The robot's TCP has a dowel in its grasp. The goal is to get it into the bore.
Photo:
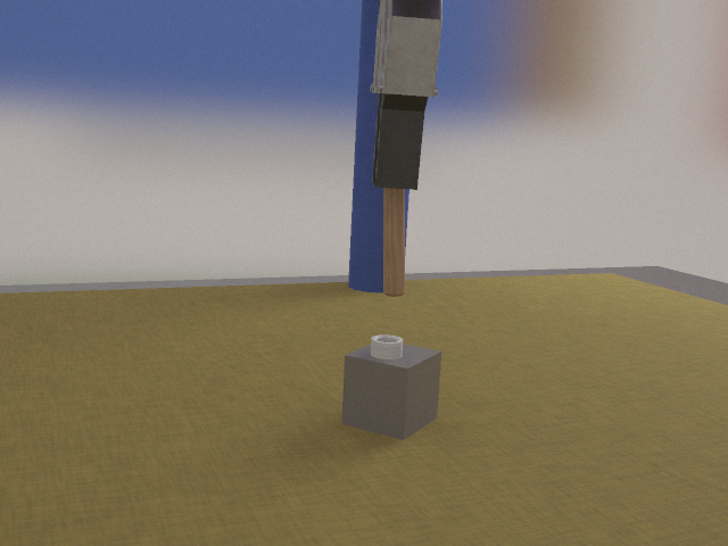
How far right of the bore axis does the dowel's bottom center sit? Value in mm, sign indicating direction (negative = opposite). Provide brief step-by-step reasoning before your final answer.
Bottom at [394, 295], bore at [387, 339]
Gap along the axis ≈ 27.4 mm
Pushed straight in, it lands at [391, 342]
Its miss has a component of 4.4 px right
Scale that way ≈ 1.73 px/mm
Offset = 4.4 / 1.73 = 2.5 mm
So: 2.5
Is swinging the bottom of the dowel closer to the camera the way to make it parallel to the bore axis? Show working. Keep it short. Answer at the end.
If it were straight, the dowel would be seen about 78° from end-on
It's seen about 82° from end-on
Its back end leans 82 - 78 = 4° farther from the camera, so its bottom points closer to the camera
So: no
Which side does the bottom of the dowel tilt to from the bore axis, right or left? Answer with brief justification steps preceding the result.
Bottom at [394, 295]
50 mm back along its center line: [393, 207]
If it were straight, that would be at [399, 207]
The difference has a component of 5.2 px left
At about 1.79 px/mm, that's 5.2 / 1.79 = 2.9 mm
Its back end leans asin(2.9 / 50) = 3° that way, so its bottom points right
So: right
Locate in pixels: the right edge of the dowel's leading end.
[401, 295]
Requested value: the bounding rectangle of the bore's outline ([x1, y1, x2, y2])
[376, 336, 398, 342]
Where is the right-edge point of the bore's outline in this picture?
[398, 339]
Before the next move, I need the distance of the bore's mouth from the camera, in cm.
47.6 cm
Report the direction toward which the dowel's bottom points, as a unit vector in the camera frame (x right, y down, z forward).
[0.01, 0.99, 0.11]
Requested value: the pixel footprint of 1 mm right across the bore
1.7
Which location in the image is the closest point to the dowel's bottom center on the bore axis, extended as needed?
[389, 293]
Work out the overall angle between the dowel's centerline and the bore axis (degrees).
5 deg
